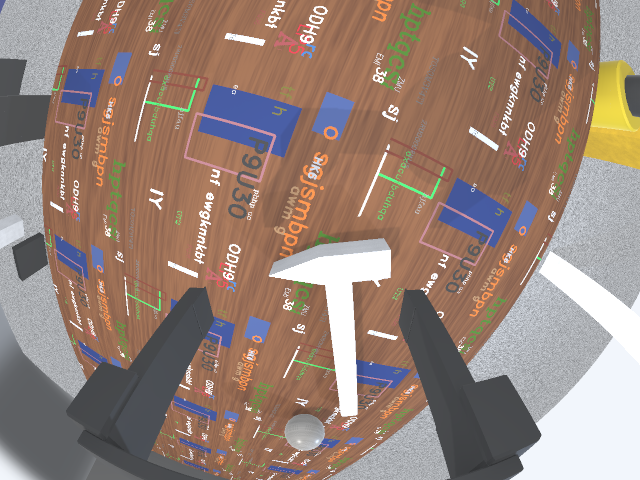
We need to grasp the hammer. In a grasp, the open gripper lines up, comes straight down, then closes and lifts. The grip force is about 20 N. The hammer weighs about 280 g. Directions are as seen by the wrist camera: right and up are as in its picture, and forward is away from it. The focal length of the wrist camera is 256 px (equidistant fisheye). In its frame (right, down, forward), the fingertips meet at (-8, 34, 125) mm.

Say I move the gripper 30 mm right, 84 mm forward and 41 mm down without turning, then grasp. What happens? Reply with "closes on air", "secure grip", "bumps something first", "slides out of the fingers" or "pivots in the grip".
secure grip

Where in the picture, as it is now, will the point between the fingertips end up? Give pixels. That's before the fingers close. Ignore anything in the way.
(345, 328)

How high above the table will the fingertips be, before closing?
7 mm
